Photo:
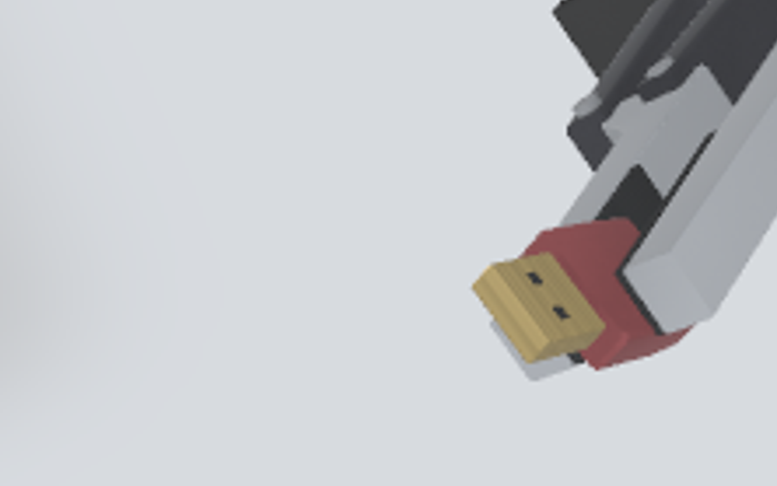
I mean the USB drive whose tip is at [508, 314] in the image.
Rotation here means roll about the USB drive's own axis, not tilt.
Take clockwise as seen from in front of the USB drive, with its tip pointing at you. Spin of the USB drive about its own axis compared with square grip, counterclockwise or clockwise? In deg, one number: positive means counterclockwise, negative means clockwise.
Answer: 22.6
